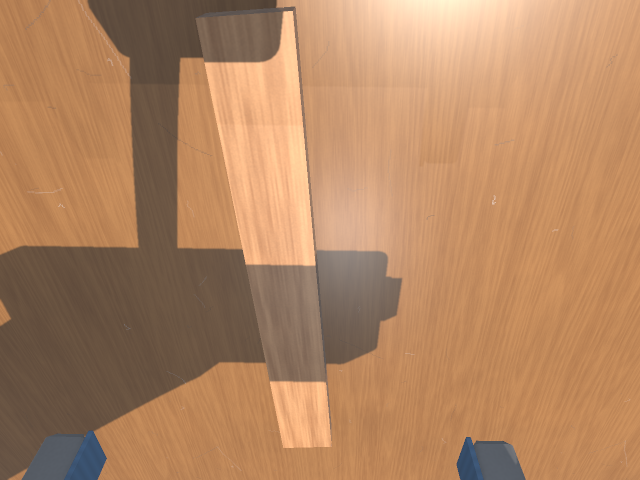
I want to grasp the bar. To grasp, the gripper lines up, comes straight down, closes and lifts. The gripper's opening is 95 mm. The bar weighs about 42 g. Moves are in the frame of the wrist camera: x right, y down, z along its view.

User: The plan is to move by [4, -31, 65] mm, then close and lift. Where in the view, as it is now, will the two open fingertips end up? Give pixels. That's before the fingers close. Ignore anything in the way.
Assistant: [190, 295] and [417, 298]

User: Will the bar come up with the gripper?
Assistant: Yes.
